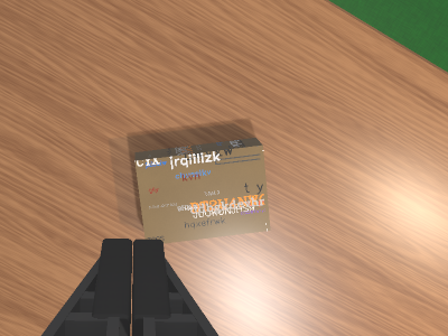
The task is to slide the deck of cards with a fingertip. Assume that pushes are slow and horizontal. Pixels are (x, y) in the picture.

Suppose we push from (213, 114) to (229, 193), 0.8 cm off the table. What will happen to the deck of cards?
It slides, and turns clockwise by about 30° (seen from above).

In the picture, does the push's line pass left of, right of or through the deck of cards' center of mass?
Right of it
